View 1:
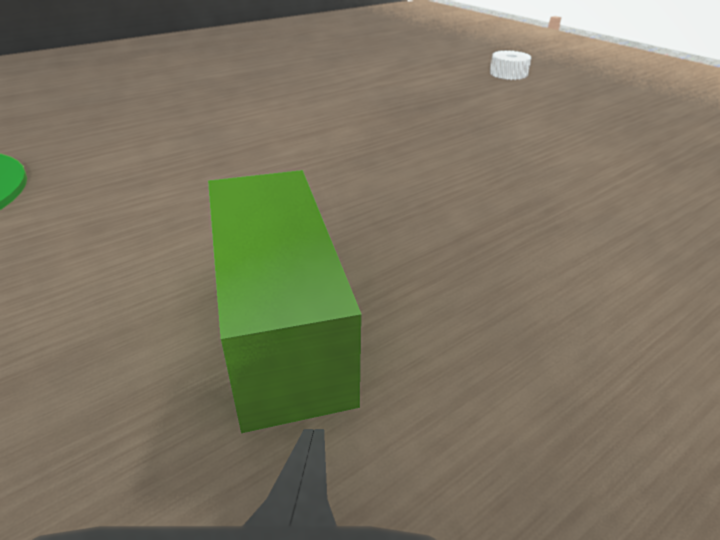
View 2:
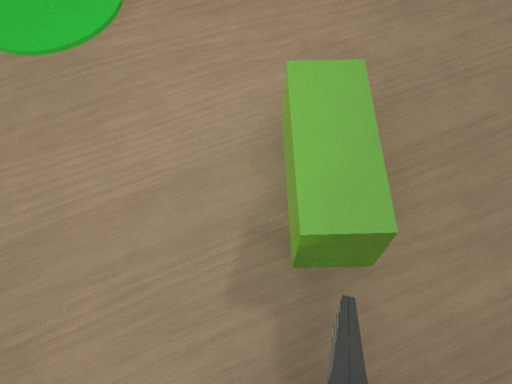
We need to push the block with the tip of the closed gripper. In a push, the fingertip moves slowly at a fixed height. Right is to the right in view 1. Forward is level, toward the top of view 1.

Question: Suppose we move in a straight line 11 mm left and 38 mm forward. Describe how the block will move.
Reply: It slides along with almost no turn.

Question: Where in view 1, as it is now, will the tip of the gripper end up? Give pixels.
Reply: [288, 342]

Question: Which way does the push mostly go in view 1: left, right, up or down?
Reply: up

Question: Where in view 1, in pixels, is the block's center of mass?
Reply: [276, 282]

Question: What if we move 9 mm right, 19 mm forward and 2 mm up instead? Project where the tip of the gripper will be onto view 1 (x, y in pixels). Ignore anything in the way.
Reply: [351, 387]

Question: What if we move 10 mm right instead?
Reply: [351, 450]
